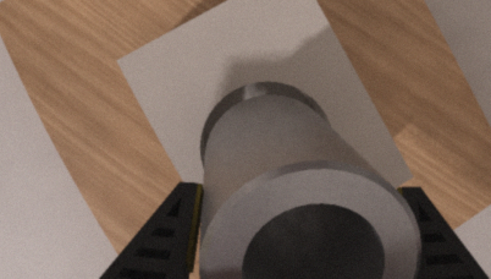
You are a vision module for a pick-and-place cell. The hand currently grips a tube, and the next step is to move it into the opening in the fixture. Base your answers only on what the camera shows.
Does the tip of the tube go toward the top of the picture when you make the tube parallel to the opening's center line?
no

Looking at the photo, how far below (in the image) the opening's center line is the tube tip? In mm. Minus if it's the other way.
1.5

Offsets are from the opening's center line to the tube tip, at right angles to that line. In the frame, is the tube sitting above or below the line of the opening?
Below

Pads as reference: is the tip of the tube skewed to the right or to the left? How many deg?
9° left

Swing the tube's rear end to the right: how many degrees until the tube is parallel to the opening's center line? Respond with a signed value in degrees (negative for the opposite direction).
-2

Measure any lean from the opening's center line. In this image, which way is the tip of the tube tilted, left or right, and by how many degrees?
Left, 2 degrees
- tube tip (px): (270, 158)
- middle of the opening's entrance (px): (267, 148)
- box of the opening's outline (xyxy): [200, 82, 334, 212]
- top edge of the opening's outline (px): (267, 81)
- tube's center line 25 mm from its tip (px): (281, 186)
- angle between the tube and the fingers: 40°

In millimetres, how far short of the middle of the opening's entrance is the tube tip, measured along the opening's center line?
Hard to tell when looking along the axis: roughly 0 to 16 mm. A side view would settle it.
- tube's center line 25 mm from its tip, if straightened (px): (278, 178)
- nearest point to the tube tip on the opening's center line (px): (269, 153)
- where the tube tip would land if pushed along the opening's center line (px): (268, 153)
